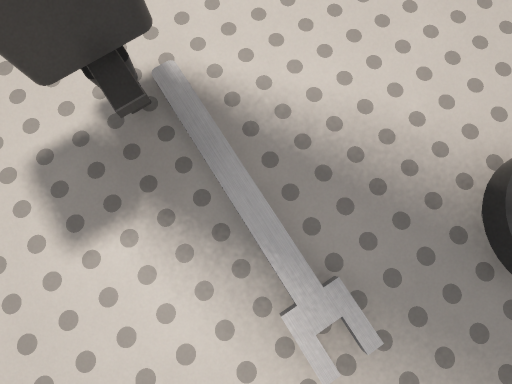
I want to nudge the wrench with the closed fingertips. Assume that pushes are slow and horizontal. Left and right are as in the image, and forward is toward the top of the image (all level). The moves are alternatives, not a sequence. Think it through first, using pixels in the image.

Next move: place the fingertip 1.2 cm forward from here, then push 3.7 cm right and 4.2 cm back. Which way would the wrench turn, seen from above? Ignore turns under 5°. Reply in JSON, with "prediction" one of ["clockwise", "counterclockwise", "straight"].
Center of mass: (256, 213)
Path: (137, 81) to (192, 143)
The line of the push goes through the center of mass.
That leaves almost no lever to turn it.
Answer: {"prediction": "straight"}

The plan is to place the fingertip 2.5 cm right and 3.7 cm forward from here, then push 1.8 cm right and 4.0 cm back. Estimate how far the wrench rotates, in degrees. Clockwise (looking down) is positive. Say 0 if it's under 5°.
Center of mass: (256, 213)
Path: (179, 49) to (205, 104)
The line of the push goes through the center of mass.
That leaves almost no lever to turn it.
Answer: 0

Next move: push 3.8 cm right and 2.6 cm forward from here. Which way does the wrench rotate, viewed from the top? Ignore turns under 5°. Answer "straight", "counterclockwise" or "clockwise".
Center of mass: (256, 213)
Path: (136, 99) to (197, 63)
Looking along the push, its line passes 10.2 cm left of the center of mass.
Pushing on the left turns it clockwise.
Answer: clockwise

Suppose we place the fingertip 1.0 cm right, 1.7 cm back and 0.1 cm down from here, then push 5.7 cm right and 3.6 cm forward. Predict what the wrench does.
Center of mass: (256, 213)
Path: (150, 125) to (242, 73)
Looking along the push, its line passes 8.2 cm left of the center of mass.
Pushing on the left turns it clockwise.
Answer: It slides, and turns clockwise by about 25° (seen from above).

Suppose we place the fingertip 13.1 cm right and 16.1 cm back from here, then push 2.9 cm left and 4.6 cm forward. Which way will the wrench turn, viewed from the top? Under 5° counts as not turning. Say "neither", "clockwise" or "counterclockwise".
Center of mass: (256, 213)
Path: (363, 383) to (303, 290)
Looking along the push, its line passes 0.1 cm left of the center of mass.
That leaves almost no lever to turn it.
Answer: neither
